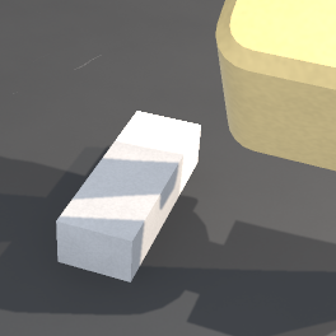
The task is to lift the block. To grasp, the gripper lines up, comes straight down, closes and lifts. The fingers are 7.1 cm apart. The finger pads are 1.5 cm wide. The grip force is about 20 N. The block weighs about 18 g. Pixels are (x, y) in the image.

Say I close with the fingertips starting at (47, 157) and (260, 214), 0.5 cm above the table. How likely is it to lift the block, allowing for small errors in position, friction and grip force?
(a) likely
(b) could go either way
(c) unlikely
a
